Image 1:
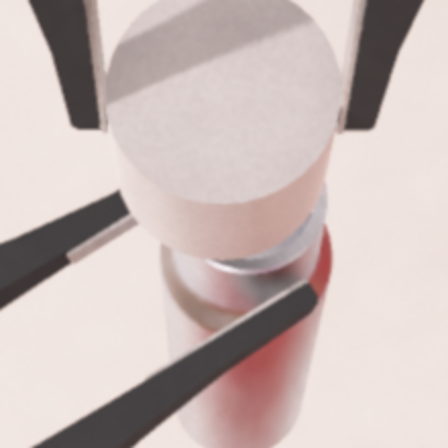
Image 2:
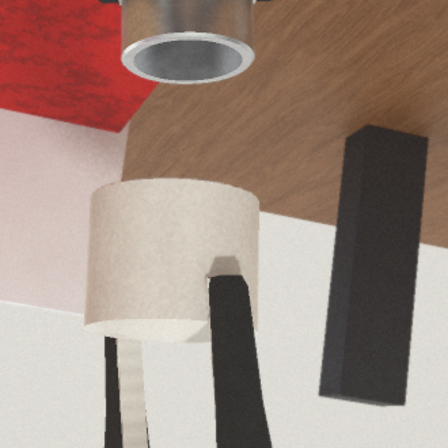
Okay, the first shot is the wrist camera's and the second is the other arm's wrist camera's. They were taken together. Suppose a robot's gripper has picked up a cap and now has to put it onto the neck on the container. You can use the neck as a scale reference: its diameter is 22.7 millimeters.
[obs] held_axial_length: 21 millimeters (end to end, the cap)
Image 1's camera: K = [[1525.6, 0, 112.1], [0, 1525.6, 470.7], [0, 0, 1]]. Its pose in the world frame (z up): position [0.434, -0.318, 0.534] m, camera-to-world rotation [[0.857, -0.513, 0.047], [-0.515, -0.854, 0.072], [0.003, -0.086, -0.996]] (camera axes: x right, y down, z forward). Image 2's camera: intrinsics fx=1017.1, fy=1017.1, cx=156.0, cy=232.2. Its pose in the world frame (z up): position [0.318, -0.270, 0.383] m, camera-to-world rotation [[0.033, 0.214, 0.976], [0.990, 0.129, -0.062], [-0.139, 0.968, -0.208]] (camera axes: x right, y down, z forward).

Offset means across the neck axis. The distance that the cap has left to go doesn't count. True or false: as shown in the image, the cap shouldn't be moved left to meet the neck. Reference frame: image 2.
True

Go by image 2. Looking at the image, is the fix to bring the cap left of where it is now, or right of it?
The fix is to bring it right.

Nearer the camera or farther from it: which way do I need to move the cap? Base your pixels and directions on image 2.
Farther from it.

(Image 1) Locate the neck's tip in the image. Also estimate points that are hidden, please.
(249, 198)

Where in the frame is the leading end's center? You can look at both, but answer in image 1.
(221, 159)

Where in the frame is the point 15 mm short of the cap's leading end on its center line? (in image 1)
(222, 112)

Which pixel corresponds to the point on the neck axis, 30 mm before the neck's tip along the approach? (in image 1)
(254, 106)

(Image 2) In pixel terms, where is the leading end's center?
(174, 200)

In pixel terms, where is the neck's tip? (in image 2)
(187, 61)

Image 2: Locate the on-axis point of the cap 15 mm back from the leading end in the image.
(171, 293)

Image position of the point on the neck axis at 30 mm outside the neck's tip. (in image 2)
(189, 233)

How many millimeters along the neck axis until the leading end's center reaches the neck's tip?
25.9 mm

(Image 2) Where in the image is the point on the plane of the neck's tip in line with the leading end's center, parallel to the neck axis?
(173, 47)

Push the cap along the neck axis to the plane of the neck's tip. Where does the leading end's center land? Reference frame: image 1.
(220, 232)

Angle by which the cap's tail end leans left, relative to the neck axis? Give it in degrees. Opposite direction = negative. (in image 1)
0

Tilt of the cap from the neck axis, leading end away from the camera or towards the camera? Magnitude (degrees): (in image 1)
2 degrees away
